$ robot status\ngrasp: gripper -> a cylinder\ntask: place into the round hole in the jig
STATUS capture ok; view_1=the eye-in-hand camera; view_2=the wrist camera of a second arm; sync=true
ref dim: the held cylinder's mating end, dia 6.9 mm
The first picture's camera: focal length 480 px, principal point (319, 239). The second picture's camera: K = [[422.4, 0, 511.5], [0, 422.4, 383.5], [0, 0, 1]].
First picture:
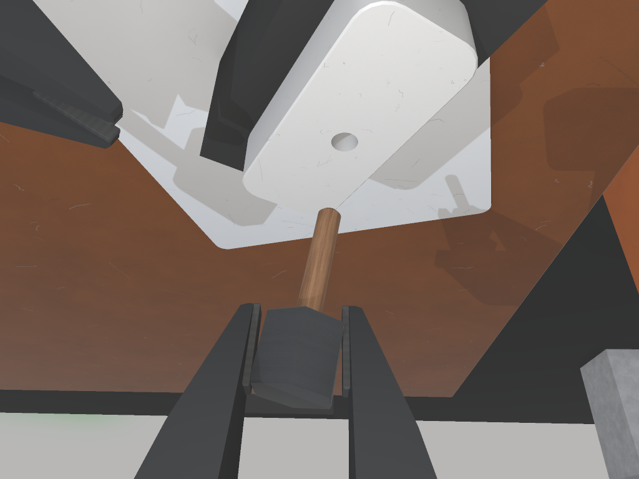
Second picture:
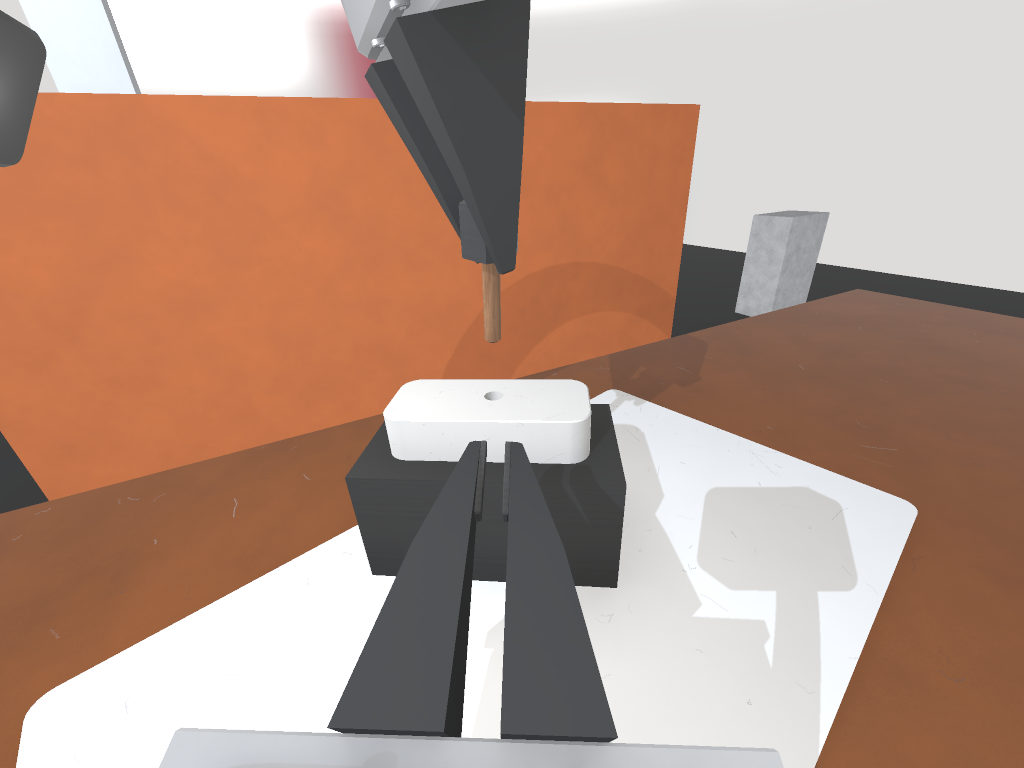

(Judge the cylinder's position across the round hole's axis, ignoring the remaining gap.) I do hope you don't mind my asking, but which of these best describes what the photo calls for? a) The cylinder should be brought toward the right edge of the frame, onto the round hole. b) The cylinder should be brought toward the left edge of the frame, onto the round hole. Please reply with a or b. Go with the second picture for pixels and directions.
b
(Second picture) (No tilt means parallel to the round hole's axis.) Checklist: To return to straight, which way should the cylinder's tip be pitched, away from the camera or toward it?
The tip should be pitched 9° toward the camera.
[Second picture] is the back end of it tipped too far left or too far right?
right
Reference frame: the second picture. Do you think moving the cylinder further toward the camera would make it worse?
Yes
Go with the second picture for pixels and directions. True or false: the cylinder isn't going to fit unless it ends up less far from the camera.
False
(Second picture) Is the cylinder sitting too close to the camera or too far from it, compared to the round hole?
Too close
